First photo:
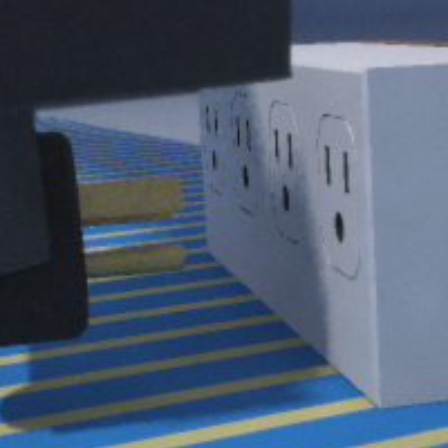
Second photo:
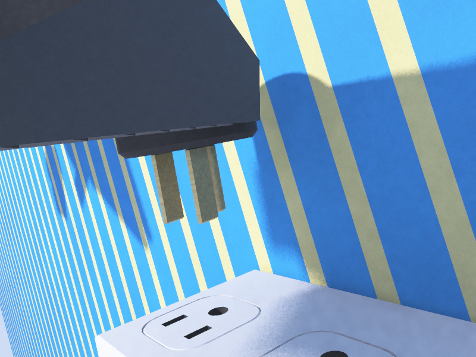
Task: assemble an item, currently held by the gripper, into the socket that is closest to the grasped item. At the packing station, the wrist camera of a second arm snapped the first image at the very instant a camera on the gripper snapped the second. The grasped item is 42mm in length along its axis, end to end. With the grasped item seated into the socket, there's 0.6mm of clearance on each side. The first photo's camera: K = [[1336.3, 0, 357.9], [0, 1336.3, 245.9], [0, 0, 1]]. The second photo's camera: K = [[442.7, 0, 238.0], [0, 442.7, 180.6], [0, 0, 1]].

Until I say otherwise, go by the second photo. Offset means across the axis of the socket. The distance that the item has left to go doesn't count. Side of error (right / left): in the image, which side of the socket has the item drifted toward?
Right

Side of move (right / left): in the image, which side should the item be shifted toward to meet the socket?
Left

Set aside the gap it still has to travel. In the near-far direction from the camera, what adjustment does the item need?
Move it farther from the camera.

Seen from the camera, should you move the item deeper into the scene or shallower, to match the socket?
Deeper

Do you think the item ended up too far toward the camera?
Yes
